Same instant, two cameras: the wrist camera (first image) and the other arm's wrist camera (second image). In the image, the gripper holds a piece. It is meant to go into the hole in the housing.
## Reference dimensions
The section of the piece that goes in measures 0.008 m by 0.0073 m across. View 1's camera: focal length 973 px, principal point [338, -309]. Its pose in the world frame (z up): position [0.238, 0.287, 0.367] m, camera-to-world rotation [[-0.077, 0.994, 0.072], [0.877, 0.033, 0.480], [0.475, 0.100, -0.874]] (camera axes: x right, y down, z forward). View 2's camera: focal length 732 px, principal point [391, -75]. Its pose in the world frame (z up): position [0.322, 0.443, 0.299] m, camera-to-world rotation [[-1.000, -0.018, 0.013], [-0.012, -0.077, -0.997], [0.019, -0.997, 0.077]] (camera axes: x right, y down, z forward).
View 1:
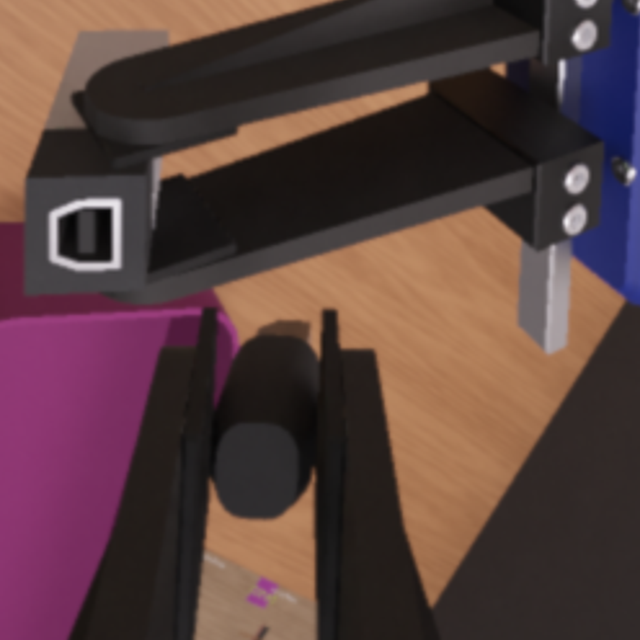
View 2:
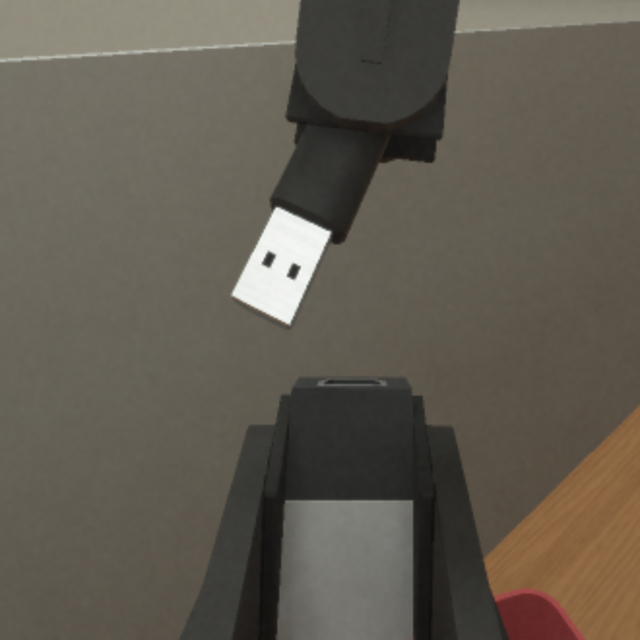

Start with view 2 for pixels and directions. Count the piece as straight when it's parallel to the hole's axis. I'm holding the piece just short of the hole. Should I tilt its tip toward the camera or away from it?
Away from the camera.
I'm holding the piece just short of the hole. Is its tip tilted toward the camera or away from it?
Toward the camera.
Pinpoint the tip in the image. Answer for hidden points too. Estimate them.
[262, 316]
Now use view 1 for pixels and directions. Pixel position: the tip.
[283, 352]
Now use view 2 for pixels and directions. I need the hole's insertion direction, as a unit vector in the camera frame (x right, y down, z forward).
[-0.01, 0.89, -0.45]
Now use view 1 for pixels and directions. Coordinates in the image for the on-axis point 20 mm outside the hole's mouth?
[59, 340]
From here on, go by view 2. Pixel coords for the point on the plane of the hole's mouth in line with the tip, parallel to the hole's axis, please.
[255, 406]
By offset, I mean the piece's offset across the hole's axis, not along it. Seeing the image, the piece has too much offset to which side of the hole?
The left
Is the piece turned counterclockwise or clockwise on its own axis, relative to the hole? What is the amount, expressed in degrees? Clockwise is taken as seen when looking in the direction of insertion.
2° clockwise
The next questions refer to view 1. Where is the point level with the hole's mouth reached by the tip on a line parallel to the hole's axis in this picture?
[280, 302]
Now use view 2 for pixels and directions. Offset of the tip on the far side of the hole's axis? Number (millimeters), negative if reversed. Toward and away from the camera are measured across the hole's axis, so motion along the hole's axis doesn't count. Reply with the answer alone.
-27.5
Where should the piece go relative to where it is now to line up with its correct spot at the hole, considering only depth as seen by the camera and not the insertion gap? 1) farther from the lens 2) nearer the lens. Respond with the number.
1
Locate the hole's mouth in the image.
[352, 382]
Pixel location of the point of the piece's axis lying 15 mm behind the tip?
[315, 203]
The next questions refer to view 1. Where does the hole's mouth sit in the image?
[85, 235]
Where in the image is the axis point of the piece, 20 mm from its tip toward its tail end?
[270, 410]
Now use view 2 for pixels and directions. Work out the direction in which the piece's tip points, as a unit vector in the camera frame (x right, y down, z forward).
[-0.39, 0.74, -0.54]
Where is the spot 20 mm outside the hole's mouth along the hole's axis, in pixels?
[356, 242]
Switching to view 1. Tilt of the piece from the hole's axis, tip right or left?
right
